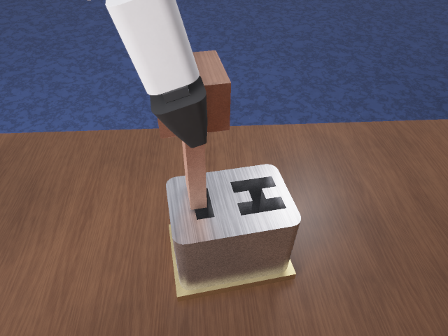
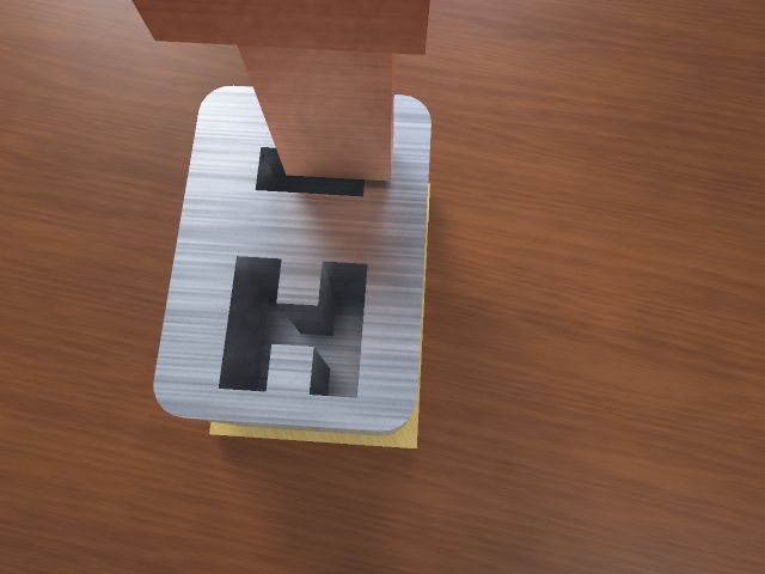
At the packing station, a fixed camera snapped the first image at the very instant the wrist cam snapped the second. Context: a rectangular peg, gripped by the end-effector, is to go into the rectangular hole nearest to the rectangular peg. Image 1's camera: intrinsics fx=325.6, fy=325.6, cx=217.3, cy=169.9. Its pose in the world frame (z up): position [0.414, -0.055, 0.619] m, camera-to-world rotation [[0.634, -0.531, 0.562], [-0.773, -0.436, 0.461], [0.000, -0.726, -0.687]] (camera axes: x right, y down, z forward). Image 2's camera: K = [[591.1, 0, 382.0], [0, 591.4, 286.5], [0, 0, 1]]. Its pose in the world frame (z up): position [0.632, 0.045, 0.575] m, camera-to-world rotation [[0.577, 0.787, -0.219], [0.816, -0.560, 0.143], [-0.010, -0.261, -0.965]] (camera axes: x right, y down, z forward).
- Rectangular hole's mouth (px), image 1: (202, 203)
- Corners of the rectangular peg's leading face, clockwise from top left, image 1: (185, 182), (200, 180), (207, 207), (190, 209)
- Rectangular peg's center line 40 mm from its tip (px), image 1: (193, 160)
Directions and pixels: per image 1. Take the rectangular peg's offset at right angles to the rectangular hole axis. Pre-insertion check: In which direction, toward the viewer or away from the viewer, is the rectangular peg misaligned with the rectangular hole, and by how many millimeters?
Away from the viewer, 8.5 mm
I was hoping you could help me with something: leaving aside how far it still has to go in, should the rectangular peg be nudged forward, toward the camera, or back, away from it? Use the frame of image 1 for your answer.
forward
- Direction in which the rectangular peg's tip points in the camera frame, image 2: [0.01, 0.26, 0.97]
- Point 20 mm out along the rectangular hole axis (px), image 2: (302, 139)
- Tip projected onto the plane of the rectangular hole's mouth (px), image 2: (340, 161)
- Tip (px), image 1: (196, 194)
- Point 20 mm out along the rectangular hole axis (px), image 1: (201, 187)
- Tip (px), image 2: (340, 158)
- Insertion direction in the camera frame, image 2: [0.01, 0.26, 0.97]
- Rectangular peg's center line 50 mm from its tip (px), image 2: (323, 57)
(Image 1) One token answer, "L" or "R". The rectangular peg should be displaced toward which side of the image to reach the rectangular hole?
R
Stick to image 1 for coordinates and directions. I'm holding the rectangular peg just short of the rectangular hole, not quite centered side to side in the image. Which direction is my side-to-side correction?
Rightward.
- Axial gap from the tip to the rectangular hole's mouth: 0.22 cm
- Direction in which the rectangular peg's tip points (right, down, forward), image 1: [0.00, 0.73, 0.69]
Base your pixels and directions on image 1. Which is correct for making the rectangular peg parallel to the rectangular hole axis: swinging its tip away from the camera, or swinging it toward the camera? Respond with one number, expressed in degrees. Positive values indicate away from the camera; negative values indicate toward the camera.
0
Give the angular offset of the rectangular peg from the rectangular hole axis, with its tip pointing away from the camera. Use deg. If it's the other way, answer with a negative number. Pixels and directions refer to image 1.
0
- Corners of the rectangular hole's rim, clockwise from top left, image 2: (260, 146), (366, 152), (363, 196), (255, 190)
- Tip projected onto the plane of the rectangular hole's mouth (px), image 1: (196, 196)
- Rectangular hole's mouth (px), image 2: (311, 171)
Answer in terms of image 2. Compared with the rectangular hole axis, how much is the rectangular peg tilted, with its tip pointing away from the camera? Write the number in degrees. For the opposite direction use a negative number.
0
